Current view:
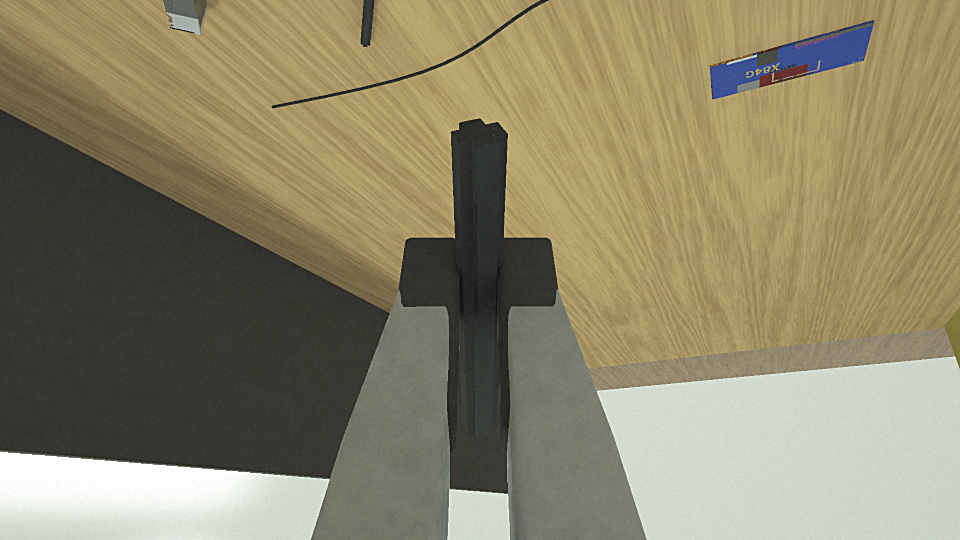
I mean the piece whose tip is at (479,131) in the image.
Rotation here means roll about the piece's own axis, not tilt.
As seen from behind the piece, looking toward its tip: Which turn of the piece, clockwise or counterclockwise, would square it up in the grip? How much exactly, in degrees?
Counterclockwise, 22°
